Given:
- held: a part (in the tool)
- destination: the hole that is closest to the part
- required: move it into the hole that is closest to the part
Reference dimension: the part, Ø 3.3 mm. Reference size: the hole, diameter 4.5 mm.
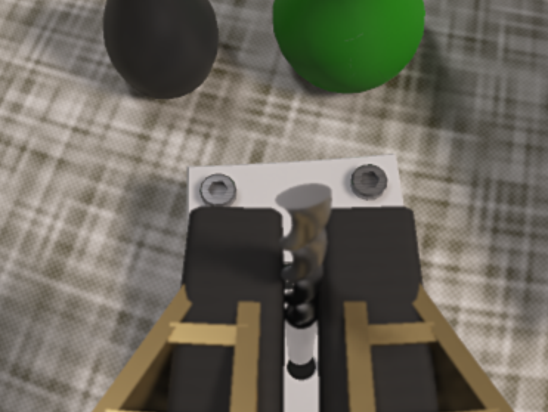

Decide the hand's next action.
It's lined up and straight, so push it straight in.
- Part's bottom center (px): (300, 353)
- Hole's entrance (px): (301, 366)
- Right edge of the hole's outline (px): (316, 366)
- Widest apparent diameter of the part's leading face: 25 px
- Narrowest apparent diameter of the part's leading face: 23 px
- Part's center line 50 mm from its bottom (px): (302, 241)
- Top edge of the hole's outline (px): (301, 352)
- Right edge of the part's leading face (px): (312, 353)
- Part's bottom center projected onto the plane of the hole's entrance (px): (299, 367)
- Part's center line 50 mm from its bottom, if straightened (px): (302, 243)
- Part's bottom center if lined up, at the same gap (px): (301, 351)
